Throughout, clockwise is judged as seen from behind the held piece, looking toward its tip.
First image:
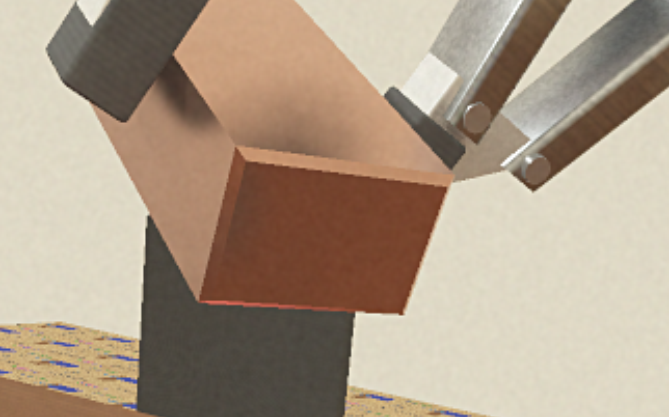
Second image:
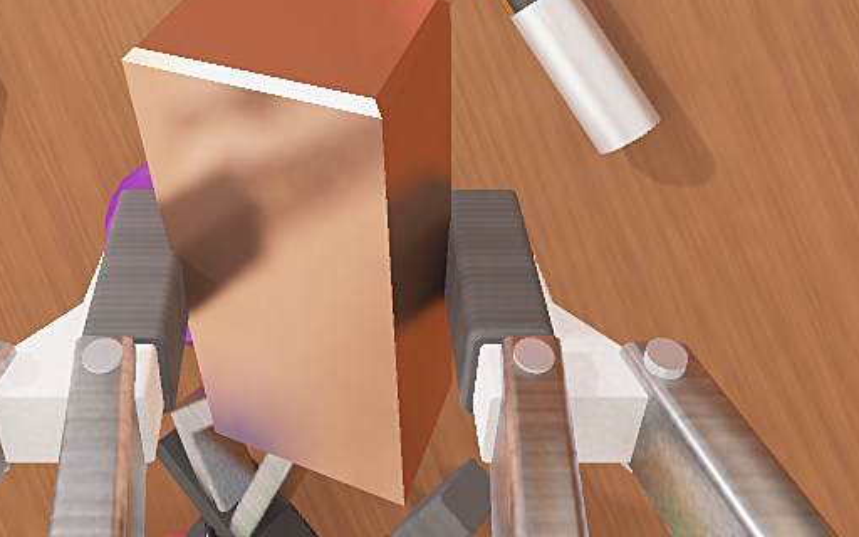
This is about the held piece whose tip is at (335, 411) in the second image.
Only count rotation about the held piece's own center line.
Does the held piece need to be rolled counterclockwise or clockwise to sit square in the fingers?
counterclockwise

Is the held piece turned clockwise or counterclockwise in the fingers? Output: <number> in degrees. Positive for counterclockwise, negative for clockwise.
-25

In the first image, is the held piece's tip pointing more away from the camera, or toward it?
toward
